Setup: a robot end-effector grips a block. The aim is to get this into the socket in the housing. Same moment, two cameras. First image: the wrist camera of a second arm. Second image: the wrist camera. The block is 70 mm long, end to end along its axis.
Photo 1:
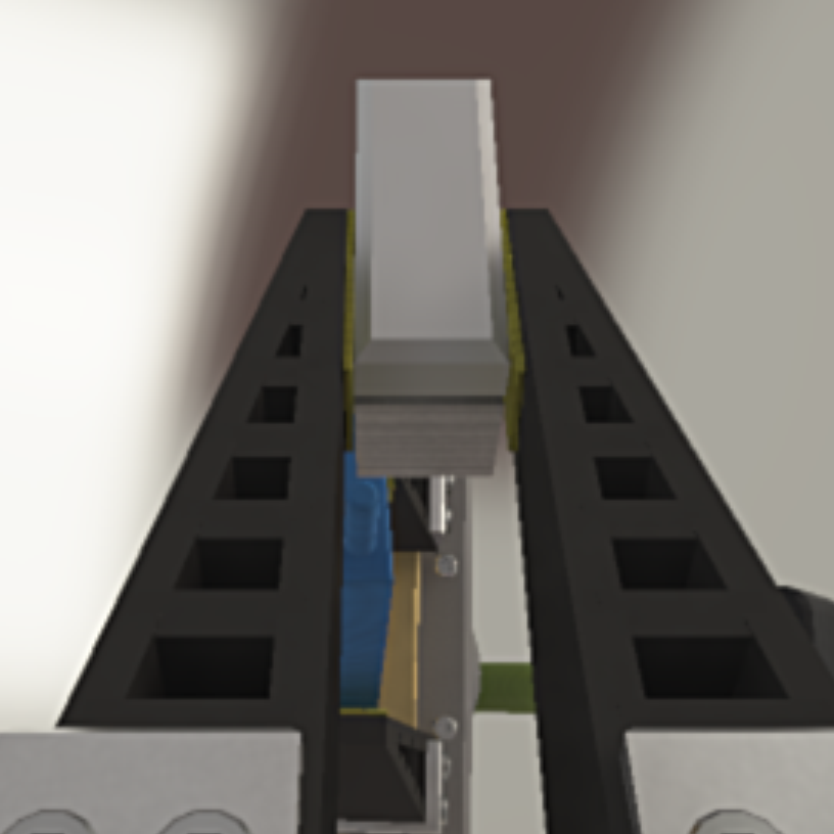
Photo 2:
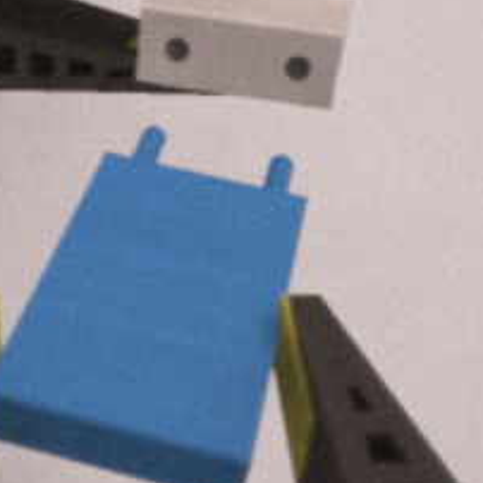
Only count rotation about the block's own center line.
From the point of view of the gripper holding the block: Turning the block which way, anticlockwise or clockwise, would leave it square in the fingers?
anticlockwise
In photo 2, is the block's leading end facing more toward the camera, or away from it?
away
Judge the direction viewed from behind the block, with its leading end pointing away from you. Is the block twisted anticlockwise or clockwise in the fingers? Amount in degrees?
clockwise, 4.7°
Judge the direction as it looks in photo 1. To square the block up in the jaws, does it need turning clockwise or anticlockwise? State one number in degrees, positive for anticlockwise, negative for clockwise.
-4.7
